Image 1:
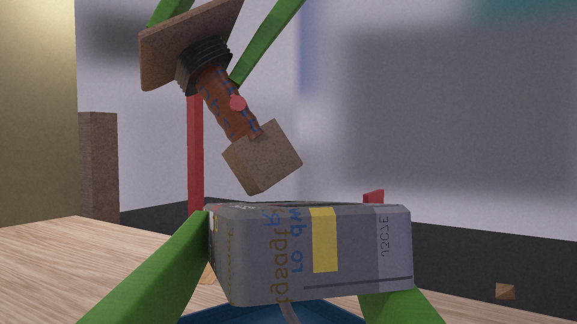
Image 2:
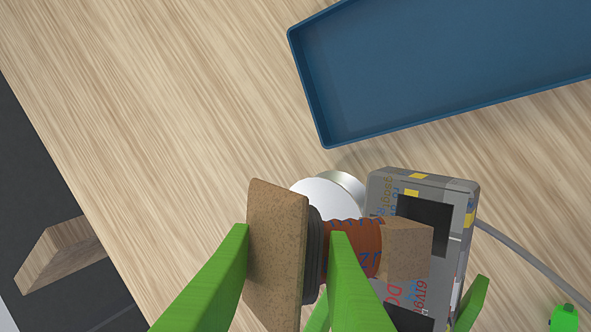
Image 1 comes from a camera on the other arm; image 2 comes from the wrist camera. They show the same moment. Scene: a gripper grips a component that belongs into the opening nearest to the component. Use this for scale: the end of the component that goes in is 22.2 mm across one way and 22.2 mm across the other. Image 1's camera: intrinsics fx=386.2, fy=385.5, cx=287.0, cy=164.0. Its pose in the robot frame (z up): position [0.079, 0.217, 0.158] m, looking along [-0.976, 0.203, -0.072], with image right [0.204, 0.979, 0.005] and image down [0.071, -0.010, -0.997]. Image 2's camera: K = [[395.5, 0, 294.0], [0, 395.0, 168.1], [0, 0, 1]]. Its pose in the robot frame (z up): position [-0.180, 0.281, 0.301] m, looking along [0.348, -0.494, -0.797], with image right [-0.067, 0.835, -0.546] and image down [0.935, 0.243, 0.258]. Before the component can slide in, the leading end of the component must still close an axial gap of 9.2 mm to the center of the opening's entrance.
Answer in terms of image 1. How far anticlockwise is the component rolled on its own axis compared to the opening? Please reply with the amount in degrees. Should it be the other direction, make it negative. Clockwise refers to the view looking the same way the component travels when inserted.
5
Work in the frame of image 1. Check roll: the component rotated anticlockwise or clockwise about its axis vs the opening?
Anticlockwise
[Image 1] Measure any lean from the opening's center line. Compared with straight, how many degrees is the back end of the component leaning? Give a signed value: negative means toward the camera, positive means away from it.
-6°
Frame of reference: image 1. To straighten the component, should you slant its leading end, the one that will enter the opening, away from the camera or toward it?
toward
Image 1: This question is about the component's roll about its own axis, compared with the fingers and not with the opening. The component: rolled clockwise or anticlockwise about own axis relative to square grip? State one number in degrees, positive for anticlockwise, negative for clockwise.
1
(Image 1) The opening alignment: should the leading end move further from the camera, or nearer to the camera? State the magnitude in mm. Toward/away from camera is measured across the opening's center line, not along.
Further, 6.9 mm
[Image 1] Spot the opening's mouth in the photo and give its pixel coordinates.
(272,202)
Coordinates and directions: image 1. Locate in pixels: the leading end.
(275,181)
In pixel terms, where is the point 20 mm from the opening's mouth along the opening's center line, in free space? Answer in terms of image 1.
(271,158)
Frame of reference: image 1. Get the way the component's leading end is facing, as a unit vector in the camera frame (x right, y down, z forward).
[0.54, 0.84, 0.05]
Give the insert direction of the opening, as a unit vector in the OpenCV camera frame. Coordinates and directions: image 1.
[0.03, 1.00, -0.07]
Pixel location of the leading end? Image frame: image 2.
(413,245)
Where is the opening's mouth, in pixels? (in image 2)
(421,225)
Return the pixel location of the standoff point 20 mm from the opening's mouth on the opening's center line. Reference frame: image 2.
(408,236)
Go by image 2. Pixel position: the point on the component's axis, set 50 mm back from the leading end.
(318,253)
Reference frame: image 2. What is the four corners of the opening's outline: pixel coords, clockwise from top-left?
(398,194), (453,205), (444,257), (392,243)
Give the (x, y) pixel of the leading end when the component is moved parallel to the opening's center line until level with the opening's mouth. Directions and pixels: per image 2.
(419,239)
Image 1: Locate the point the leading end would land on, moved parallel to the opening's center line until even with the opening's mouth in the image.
(276,202)
